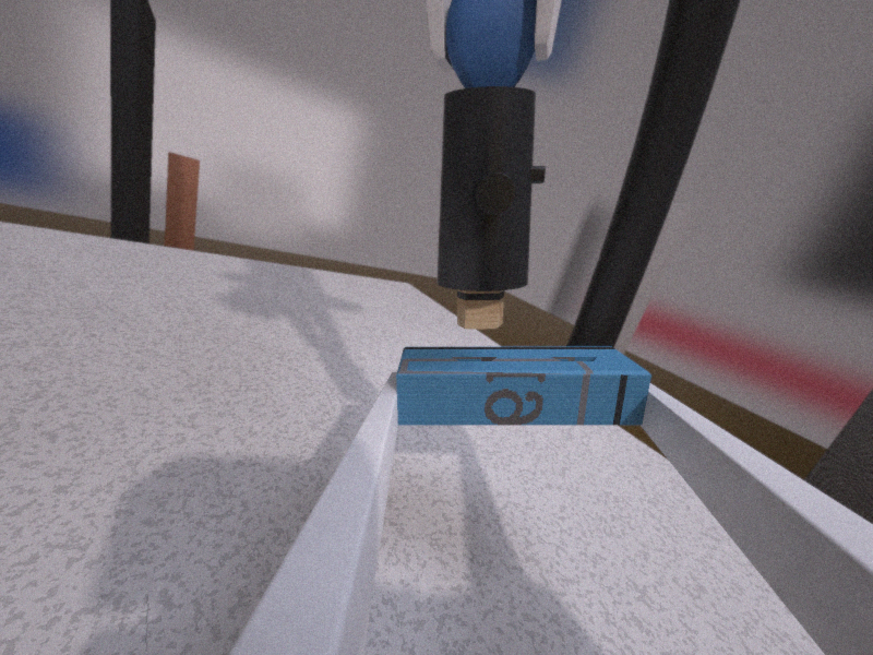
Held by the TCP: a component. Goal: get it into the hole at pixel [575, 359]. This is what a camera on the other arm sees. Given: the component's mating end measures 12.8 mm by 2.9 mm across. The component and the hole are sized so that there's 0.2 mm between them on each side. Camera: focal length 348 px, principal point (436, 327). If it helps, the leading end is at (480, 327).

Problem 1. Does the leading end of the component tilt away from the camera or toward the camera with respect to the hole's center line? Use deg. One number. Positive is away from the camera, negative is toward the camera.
5
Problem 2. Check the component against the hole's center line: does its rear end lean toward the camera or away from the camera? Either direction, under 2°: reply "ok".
Toward
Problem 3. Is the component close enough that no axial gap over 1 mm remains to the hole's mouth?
No
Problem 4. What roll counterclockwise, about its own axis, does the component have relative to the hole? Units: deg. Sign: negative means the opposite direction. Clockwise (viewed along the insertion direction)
0
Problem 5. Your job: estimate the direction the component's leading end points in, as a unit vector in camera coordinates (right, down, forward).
[0.01, 0.93, 0.37]
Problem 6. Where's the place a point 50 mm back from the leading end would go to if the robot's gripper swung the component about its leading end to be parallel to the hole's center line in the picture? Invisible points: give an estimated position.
(487, 126)
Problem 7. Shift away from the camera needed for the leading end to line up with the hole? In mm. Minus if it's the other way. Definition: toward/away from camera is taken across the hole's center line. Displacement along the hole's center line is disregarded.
8.8
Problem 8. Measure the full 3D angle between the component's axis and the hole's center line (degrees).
5°
